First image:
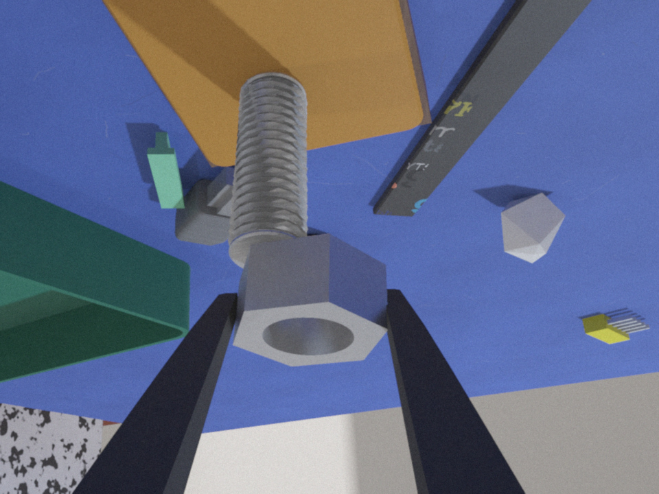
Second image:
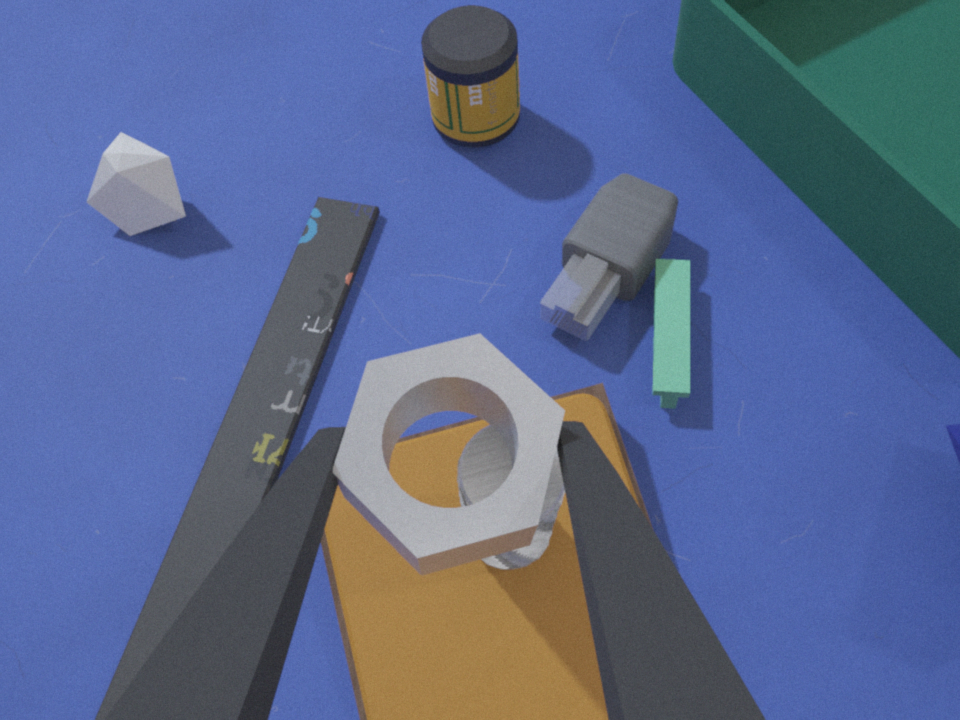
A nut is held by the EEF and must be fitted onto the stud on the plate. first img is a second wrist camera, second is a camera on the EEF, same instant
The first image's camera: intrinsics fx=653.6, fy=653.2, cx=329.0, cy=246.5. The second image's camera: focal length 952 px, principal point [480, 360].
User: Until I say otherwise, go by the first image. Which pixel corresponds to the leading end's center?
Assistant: [310, 272]

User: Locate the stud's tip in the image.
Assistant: [267, 255]

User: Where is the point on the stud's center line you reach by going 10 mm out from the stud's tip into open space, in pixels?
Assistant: [265, 299]

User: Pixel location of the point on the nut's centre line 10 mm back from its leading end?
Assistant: [308, 319]

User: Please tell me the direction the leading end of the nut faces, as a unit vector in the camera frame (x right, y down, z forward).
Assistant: [0.02, -0.85, 0.53]

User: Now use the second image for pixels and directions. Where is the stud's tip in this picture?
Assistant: [512, 471]

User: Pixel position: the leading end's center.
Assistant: [450, 469]

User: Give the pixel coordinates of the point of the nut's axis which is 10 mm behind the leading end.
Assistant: [450, 448]

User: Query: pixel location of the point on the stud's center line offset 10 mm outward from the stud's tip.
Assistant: [514, 453]

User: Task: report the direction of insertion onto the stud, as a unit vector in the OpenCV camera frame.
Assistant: [0.01, 0.34, 0.94]

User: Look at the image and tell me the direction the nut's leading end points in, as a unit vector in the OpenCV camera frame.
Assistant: [-0.02, 0.37, 0.93]

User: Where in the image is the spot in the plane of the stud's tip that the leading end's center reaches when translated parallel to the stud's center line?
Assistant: [452, 477]

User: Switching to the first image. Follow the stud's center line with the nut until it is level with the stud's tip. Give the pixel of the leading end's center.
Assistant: [310, 252]

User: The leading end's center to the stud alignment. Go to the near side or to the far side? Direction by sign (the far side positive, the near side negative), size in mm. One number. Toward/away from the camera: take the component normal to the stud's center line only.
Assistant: 1.3

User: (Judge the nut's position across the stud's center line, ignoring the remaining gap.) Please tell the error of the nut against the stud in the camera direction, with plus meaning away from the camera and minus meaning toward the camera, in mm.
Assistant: -1.3 mm

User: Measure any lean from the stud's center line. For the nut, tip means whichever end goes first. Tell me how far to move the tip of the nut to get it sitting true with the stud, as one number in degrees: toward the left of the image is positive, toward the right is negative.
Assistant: 2°
